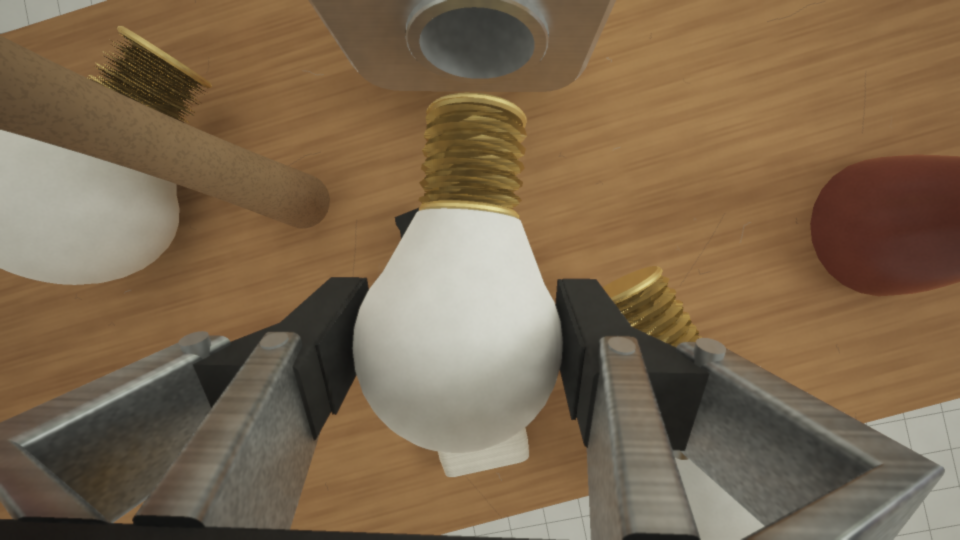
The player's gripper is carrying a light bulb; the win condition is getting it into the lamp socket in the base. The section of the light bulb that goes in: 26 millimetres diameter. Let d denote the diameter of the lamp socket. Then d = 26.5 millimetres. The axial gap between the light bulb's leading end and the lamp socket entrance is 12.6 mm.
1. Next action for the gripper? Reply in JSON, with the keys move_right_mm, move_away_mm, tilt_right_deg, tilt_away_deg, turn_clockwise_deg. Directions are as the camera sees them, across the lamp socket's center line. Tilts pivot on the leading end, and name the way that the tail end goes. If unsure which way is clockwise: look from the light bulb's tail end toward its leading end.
{"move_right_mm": -0.4, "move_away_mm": -7.4, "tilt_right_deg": 3, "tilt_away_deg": 0, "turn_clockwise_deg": 0}
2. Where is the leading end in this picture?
(476, 115)
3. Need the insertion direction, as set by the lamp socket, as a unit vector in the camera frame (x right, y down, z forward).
[0.03, -1.00, 0.01]
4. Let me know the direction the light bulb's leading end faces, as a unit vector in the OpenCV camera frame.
[0.08, -1.00, 0.01]
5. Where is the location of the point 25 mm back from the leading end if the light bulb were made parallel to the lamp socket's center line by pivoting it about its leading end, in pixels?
(474, 214)
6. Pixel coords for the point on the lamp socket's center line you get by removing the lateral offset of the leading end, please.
(475, 102)
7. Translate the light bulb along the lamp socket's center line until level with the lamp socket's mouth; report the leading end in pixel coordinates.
(478, 66)
